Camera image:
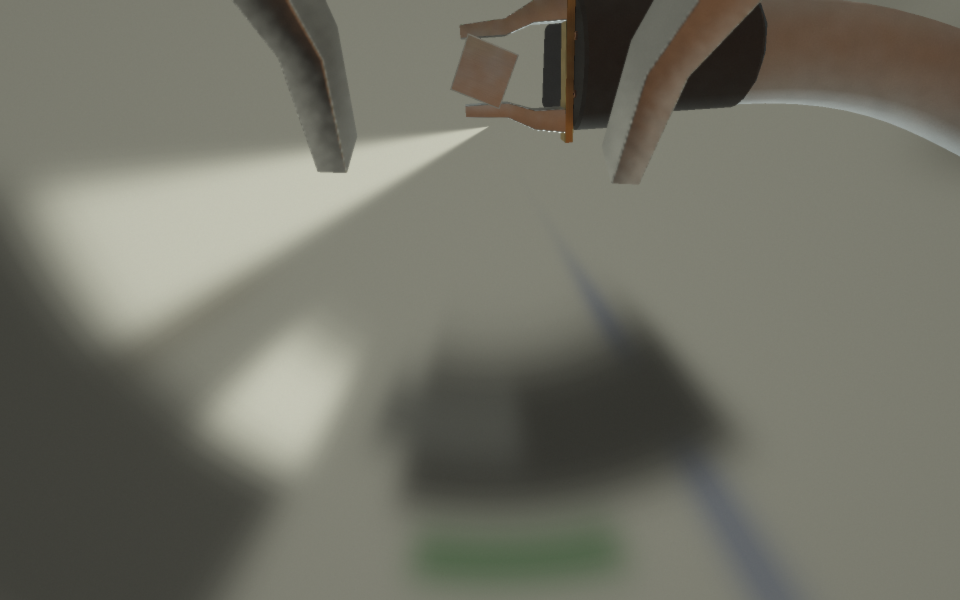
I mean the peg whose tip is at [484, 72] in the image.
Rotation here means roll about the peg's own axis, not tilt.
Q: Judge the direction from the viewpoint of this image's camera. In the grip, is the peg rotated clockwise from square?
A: yes
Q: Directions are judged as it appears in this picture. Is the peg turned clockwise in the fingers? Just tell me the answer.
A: yes
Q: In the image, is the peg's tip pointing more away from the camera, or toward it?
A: toward
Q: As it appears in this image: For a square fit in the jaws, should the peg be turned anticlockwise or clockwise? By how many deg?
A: anticlockwise, 24°
